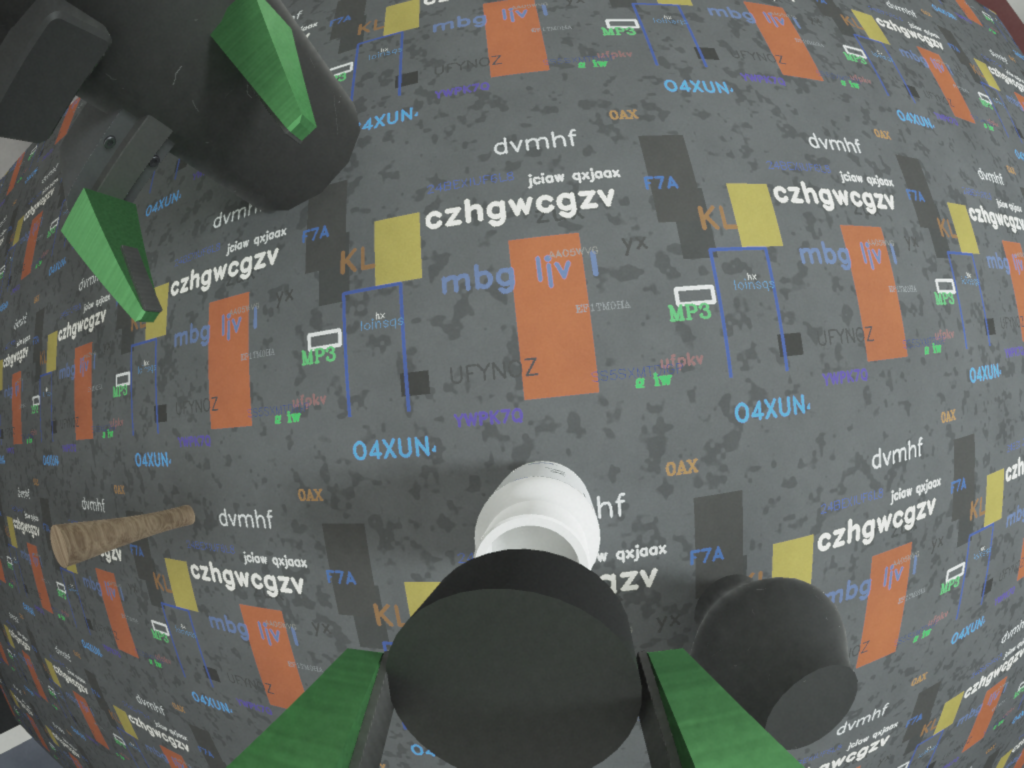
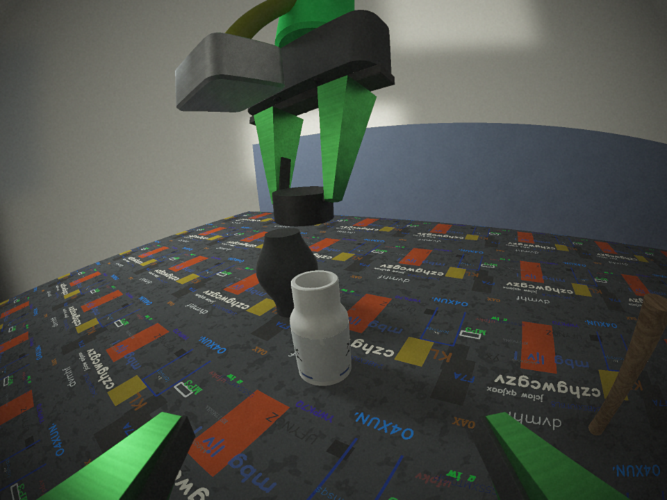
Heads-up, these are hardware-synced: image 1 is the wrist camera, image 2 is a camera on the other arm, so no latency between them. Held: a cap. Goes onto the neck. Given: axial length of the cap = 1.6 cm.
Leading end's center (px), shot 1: [524, 643]
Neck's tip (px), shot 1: [531, 571]
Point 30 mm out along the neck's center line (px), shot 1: [520, 629]
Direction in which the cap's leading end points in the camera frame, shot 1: [0.15, 0.05, 0.99]
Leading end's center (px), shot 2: [304, 218]
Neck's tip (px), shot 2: [314, 279]
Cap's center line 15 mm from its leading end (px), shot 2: [302, 192]
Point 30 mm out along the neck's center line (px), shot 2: [309, 231]
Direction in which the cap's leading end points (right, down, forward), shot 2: [0.04, 0.94, 0.35]
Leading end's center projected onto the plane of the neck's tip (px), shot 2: [310, 279]
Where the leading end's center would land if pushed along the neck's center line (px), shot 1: [537, 565]
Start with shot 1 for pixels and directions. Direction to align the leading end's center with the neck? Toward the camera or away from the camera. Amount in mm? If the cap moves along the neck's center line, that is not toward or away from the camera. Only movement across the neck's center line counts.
Away, 1.8 mm
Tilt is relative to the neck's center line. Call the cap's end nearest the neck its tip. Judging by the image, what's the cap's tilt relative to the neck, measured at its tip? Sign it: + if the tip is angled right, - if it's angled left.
3°
